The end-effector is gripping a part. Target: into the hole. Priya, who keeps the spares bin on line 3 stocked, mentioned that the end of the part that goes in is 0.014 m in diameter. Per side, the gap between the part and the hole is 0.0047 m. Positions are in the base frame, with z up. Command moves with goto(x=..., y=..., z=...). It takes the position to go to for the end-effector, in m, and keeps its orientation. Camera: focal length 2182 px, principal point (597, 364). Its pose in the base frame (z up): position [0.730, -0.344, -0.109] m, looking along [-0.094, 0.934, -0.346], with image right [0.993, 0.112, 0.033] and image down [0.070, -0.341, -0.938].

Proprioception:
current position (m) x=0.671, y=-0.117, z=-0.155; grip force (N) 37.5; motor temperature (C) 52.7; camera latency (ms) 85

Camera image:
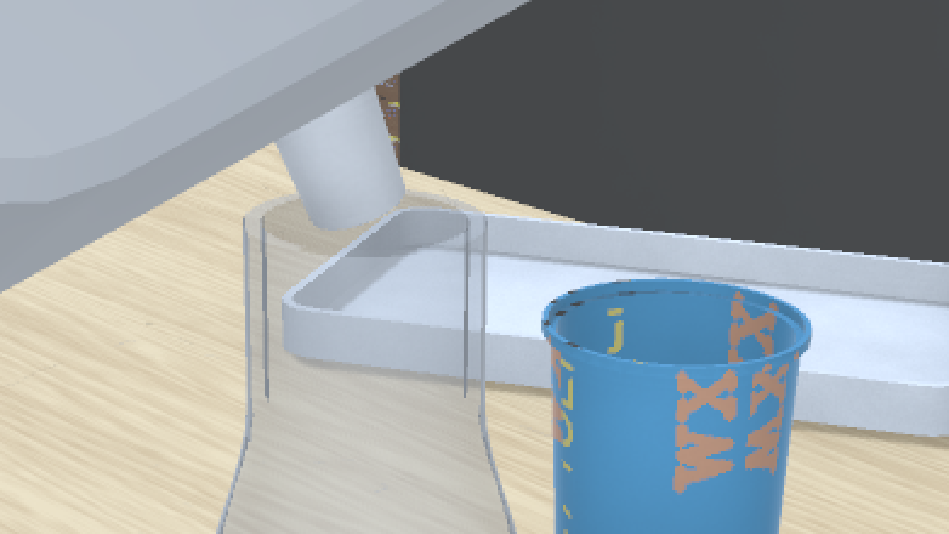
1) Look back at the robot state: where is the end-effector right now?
x=0.671, y=-0.117, z=-0.155
